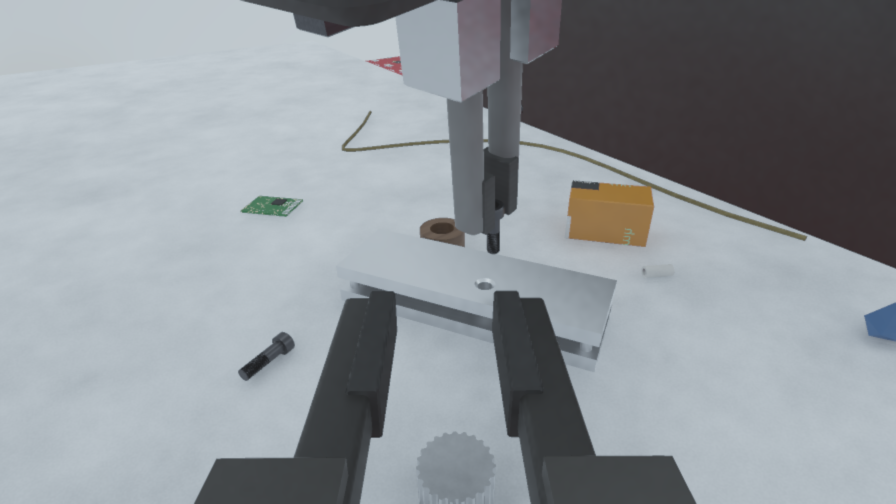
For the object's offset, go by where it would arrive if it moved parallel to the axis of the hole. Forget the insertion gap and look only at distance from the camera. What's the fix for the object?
Move it toward the camera.
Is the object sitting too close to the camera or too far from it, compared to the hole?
Too far
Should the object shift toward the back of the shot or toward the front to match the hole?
Toward the front
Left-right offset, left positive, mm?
-3 mm
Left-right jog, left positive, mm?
3 mm
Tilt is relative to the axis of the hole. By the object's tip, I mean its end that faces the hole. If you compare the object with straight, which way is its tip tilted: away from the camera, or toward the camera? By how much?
Away from the camera, 10 degrees
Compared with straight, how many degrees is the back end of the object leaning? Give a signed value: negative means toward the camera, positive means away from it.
-10°
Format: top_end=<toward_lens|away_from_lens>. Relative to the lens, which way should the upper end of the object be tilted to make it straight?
top_end=away_from_lens
